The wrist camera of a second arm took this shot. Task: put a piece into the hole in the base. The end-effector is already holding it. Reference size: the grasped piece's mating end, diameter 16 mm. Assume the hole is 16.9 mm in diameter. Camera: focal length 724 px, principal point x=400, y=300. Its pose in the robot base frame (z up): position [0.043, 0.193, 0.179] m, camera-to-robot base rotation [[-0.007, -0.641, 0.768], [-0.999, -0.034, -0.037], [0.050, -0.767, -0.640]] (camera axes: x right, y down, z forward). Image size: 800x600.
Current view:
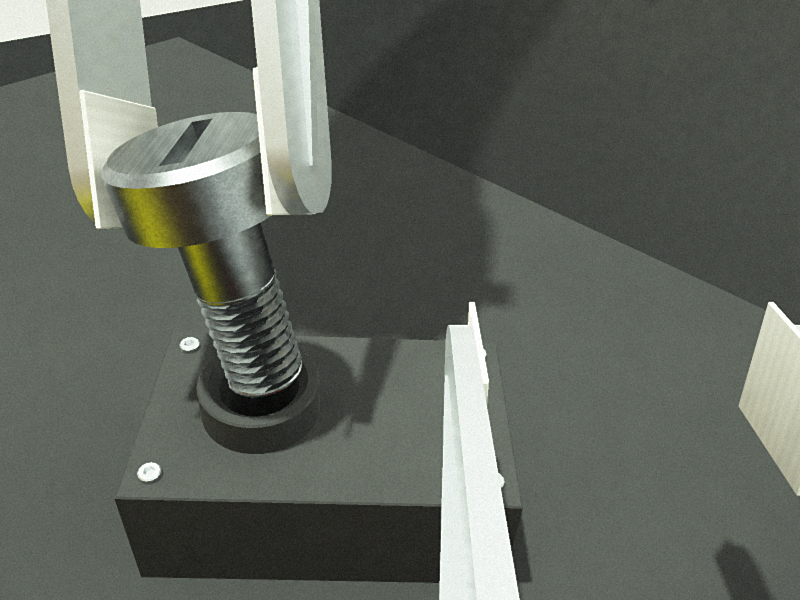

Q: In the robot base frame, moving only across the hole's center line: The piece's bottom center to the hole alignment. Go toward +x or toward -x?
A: +x

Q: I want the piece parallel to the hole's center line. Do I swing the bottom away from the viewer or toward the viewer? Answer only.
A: away

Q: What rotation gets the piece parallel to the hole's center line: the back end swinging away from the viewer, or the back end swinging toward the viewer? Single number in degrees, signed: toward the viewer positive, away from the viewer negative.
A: 10

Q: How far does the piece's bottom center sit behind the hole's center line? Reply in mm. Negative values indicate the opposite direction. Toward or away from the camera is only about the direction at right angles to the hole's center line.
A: -2.2

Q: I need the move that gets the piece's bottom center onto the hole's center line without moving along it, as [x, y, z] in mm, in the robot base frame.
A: [1.7, 2.2, 0.0]

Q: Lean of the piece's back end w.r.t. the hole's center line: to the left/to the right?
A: left

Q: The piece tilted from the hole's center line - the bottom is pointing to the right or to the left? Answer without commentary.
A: right

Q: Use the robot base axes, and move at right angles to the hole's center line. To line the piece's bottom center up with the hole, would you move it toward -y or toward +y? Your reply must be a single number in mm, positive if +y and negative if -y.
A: 2.2

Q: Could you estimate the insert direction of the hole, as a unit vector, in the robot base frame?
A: [0.00, 0.00, -1.00]

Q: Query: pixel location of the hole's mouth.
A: x=258, y=379

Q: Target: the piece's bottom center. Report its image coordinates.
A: x=266, y=374

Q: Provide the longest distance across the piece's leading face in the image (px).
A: 71 px

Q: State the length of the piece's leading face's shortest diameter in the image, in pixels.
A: 40 px

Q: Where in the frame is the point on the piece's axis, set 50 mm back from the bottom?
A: x=189, y=147

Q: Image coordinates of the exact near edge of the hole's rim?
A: x=261, y=409

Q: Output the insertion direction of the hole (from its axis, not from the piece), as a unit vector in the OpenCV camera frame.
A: [-0.05, 0.77, 0.64]

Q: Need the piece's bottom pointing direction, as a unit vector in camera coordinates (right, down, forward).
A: [0.16, 0.83, 0.53]

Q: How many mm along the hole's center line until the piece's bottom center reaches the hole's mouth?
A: 3.6 mm

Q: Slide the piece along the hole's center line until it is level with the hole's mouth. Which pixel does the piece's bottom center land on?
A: x=267, y=386

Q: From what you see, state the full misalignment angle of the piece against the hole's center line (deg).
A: 14 deg
